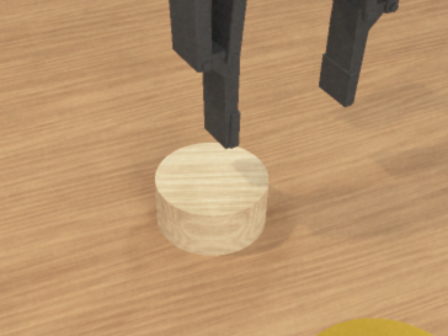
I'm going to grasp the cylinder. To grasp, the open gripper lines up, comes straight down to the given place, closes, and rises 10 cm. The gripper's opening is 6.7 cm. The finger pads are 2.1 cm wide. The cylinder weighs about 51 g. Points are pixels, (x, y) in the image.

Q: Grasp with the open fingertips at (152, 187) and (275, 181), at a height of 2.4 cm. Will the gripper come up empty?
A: No
